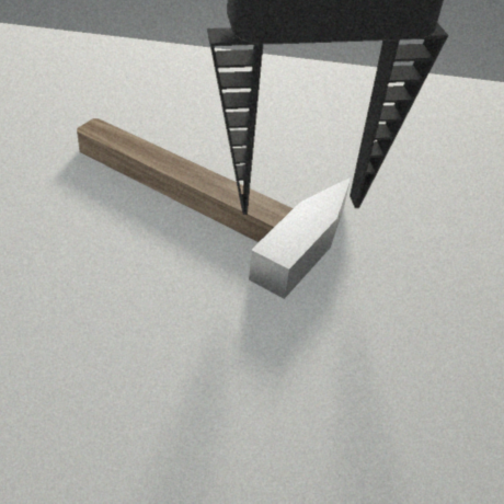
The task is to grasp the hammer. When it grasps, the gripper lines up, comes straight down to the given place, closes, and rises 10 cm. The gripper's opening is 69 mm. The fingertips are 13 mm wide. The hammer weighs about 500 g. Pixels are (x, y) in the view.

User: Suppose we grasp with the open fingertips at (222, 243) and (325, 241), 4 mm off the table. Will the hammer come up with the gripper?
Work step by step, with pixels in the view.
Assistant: Way in: a finger hits the hammer at (331, 209).
Answer: No
